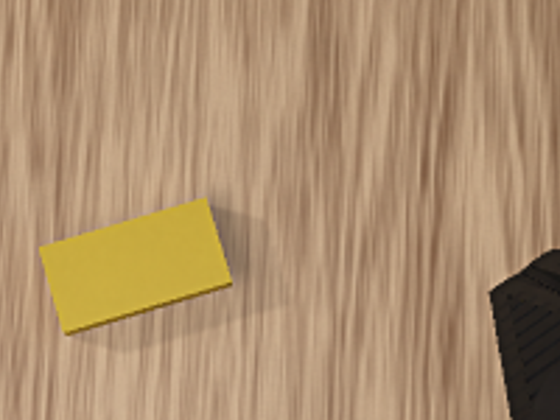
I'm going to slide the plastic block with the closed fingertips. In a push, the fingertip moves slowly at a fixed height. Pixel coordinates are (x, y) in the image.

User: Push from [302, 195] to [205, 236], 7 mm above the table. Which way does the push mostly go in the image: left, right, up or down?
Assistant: left

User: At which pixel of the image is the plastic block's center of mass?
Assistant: [136, 267]

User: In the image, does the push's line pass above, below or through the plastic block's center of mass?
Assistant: Through it

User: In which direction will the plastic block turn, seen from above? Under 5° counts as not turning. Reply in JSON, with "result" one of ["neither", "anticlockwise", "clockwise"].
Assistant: {"result": "neither"}
